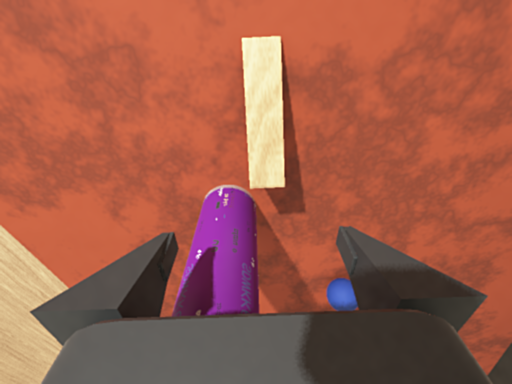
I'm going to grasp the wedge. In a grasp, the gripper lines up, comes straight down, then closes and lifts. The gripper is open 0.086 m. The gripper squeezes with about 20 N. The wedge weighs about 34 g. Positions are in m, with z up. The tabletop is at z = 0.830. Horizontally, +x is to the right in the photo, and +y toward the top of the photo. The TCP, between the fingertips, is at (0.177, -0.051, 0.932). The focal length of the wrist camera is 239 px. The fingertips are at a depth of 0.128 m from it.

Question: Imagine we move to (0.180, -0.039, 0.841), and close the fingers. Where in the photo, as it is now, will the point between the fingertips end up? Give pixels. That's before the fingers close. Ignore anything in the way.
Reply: (258, 149)

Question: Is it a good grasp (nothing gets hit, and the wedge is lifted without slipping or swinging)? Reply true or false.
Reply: true
